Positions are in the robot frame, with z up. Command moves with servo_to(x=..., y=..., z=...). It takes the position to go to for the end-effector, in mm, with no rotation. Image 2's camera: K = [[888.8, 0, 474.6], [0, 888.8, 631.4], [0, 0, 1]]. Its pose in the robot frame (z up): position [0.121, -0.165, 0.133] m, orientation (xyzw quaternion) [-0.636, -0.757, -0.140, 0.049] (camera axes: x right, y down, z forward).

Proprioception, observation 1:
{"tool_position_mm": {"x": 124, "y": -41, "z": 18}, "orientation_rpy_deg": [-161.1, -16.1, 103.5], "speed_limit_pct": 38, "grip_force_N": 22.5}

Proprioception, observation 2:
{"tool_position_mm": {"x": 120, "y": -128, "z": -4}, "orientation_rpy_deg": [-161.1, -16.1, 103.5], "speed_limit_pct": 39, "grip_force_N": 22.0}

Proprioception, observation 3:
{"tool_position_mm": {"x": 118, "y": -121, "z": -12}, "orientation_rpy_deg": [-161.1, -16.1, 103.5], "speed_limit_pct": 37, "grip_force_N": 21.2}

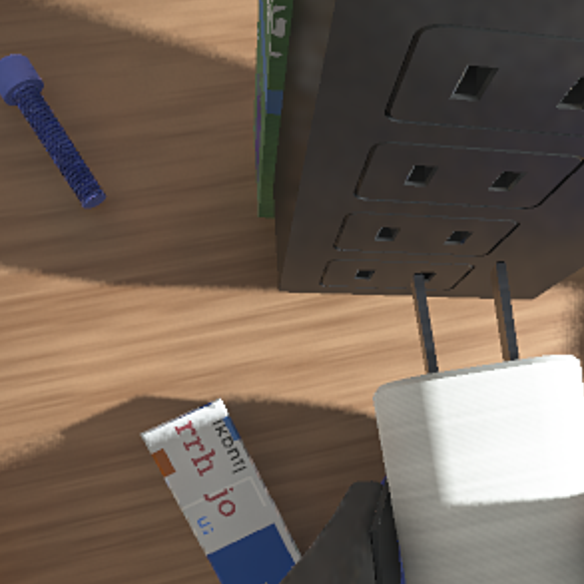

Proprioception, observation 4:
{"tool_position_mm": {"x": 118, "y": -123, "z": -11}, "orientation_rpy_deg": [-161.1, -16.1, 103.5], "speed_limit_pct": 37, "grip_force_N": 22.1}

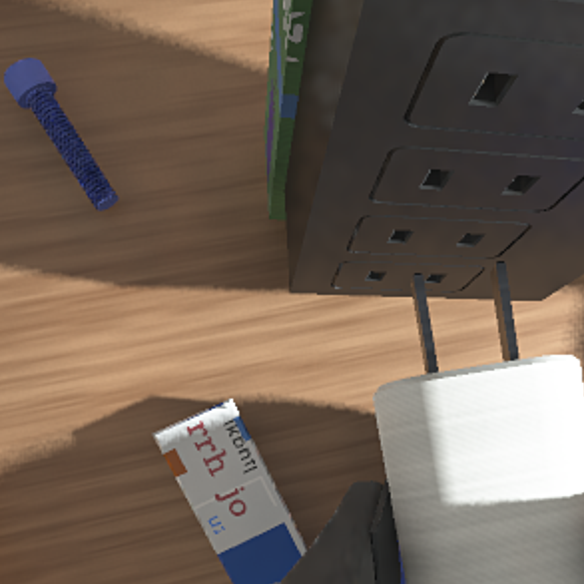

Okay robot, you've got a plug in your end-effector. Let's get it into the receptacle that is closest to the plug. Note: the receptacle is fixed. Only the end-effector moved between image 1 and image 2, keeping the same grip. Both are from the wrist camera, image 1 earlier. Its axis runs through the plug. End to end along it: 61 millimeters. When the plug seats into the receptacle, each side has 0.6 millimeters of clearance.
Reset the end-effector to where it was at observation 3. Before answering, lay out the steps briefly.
Now at {"x": 118, "y": -123, "z": -11}
Move by {"x": 0, "y": 2, "z": -1}
x: 118 + 0 = 118
y: -123 + 2 = -121
z: -11 - 1 = -12
=> servo_to(x=118, y=-121, z=-12)
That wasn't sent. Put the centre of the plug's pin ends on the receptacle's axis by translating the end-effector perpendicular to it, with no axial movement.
servo_to(x=118, y=-121, z=-4)
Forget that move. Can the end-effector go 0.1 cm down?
servo_to(x=118, y=-123, z=-12)
